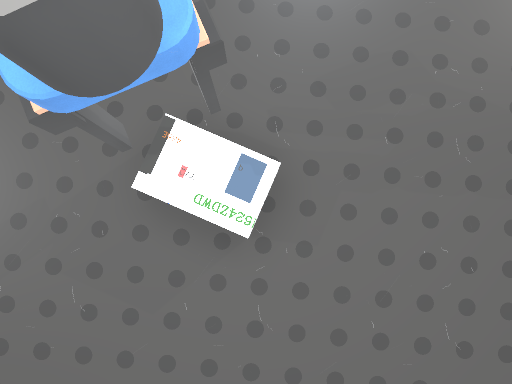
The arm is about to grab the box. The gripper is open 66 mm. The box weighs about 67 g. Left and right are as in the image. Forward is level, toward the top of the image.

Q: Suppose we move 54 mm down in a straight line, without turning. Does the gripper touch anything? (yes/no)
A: yes
